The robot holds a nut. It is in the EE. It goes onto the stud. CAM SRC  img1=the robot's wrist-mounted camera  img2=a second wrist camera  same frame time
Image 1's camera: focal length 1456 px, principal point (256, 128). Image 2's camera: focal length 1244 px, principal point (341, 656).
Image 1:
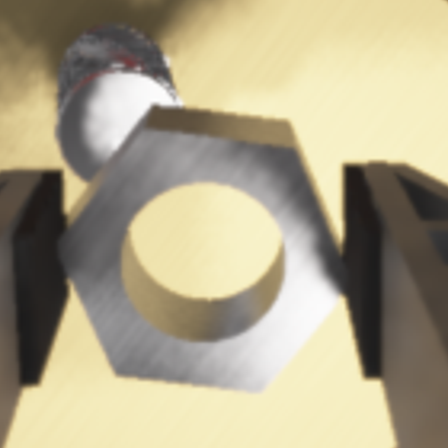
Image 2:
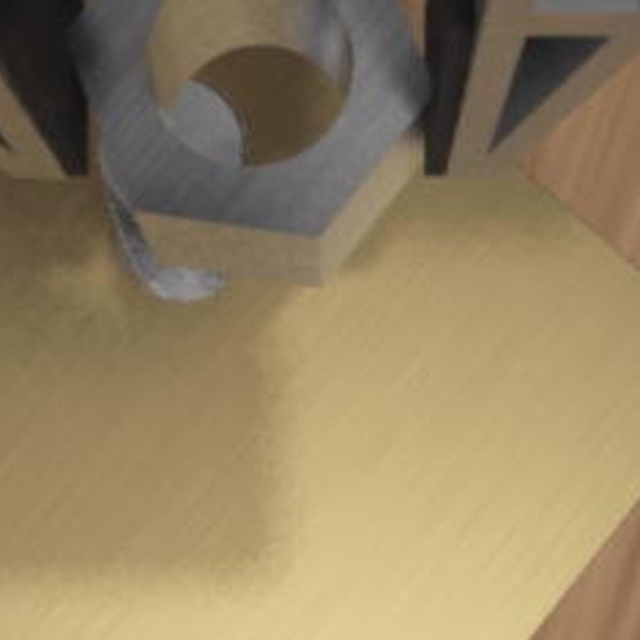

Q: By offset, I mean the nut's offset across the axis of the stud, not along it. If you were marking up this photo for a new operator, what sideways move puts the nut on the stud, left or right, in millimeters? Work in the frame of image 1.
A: Left, 9 mm
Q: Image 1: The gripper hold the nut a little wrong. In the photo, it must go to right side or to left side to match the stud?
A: Left side
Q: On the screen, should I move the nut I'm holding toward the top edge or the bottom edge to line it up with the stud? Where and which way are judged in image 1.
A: top
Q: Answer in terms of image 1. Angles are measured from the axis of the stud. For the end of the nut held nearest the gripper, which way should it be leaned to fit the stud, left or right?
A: right
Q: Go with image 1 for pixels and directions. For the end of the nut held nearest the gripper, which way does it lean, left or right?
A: left
